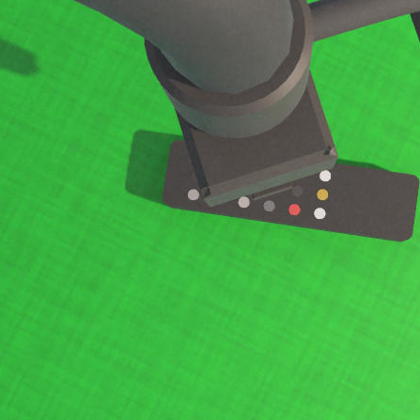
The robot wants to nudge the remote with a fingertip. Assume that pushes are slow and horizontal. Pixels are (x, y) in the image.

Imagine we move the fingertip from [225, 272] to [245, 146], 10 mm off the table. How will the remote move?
It slides, and turns clockwise by about 35° (seen from above).
